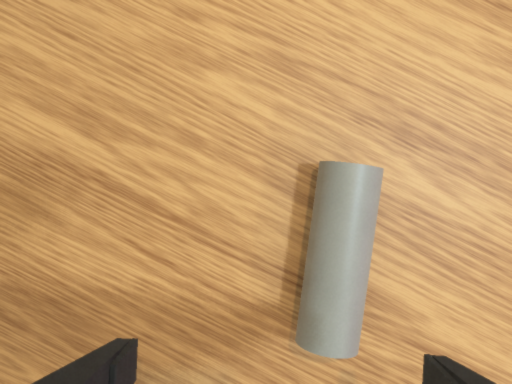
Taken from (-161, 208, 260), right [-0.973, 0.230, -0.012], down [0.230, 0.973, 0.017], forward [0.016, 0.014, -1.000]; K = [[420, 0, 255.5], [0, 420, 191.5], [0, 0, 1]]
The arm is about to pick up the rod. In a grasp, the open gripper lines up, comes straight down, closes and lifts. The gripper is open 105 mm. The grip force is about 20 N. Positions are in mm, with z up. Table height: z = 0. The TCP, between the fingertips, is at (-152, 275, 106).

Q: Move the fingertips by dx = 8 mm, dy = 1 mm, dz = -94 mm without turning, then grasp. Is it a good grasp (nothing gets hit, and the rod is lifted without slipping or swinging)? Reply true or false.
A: false
